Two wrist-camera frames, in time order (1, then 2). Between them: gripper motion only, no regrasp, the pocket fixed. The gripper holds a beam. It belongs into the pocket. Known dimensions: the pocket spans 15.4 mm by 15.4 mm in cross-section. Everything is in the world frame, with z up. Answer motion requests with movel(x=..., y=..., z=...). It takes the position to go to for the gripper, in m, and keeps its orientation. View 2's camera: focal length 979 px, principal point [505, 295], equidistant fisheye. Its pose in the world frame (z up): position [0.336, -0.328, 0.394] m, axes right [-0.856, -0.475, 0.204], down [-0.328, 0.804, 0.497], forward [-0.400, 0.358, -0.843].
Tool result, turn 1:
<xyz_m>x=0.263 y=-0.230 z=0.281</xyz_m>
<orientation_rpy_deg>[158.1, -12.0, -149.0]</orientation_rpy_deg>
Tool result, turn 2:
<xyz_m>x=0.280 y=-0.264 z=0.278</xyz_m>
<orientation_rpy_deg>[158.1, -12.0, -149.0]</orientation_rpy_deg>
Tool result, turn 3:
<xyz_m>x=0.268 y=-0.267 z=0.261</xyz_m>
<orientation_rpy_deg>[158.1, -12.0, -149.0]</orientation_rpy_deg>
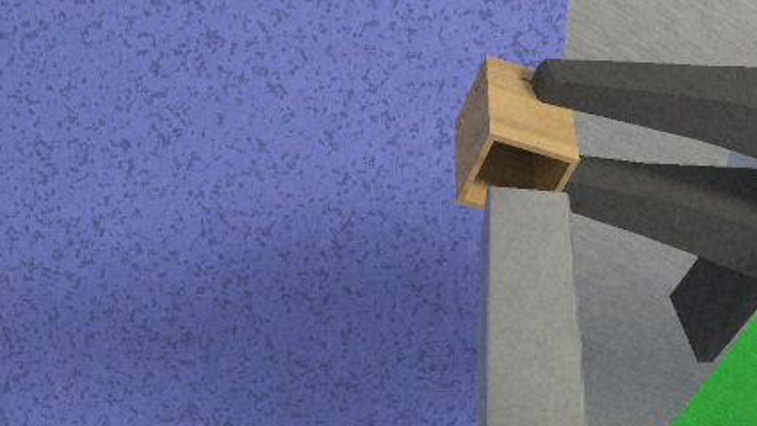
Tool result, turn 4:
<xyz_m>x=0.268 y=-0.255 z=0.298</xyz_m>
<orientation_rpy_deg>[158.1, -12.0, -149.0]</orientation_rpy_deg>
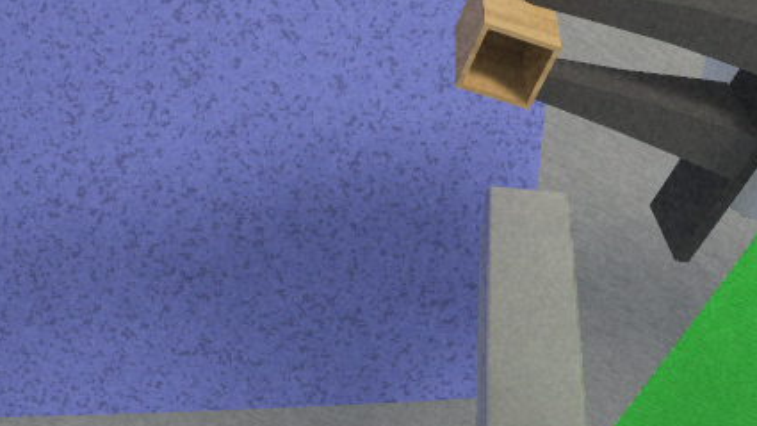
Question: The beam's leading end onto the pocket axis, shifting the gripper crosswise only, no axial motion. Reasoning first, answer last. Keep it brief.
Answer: Now at x=0.268 y=-0.255 z=0.298
Move by x=0.002 y=-0.002 z=0.001
x: 0.268 + 0.002 = 0.270
y: -0.255 - 0.002 = -0.257
z: 0.298 + 0.001 = 0.299
=> movel(x=0.270, y=-0.257, z=0.299)

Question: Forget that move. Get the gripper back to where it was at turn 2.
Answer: movel(x=0.280, y=-0.264, z=0.278)

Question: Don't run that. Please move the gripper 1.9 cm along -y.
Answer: movel(x=0.268, y=-0.274, z=0.298)
